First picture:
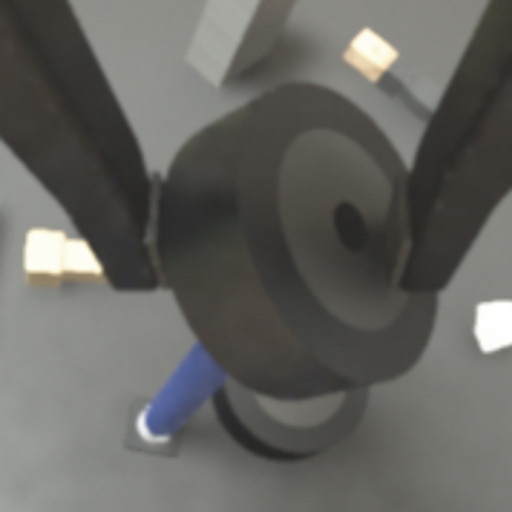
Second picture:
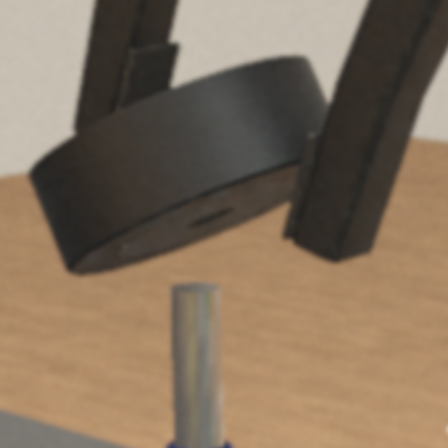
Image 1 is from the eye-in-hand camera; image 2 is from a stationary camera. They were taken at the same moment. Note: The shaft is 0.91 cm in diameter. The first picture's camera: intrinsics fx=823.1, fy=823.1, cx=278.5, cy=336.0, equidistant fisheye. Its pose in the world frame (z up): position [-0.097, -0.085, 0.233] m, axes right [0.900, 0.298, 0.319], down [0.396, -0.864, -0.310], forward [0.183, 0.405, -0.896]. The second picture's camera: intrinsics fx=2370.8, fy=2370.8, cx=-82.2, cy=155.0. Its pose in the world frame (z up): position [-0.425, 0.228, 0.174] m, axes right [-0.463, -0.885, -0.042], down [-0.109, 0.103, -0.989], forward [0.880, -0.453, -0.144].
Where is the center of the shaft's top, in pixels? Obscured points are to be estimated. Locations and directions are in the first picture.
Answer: (272, 291)

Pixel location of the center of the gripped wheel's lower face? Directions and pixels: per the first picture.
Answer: (271, 257)

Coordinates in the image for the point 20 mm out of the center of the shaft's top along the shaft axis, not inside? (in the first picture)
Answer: (306, 252)

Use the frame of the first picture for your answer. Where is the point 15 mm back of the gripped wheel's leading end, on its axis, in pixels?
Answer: (331, 234)

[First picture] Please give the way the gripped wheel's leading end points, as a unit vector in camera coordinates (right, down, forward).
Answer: [-0.72, 0.21, 0.66]

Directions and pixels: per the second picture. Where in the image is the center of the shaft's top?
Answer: (195, 287)

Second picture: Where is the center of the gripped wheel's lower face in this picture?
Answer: (209, 218)

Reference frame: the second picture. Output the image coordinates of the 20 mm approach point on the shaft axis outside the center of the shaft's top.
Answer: (192, 178)

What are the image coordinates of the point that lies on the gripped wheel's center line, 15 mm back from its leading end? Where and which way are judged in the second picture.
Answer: (177, 142)

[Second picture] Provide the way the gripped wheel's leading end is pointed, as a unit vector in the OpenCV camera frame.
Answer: [0.36, 0.91, -0.20]

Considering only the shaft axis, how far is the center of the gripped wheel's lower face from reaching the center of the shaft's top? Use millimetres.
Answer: 13 mm

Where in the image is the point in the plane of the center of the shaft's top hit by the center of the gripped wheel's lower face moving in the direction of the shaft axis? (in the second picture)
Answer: (211, 291)

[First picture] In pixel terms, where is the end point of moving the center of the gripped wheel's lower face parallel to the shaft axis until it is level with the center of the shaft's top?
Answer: (250, 283)

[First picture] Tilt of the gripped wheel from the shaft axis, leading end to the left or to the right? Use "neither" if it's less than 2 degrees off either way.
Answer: left

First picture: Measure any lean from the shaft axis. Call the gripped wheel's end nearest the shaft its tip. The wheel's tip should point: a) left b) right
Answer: b

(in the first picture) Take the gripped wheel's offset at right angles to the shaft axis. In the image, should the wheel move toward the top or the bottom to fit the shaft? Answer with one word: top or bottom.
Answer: bottom

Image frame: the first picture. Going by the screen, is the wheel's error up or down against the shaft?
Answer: The error is up on the screen.
